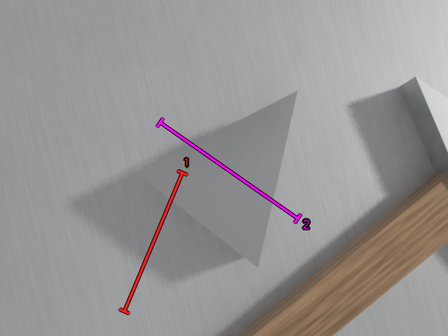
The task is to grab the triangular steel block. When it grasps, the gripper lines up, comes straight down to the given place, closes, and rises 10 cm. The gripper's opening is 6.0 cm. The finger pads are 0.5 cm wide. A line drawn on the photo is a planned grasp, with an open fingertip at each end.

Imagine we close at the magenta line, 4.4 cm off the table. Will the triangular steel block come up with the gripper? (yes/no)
no
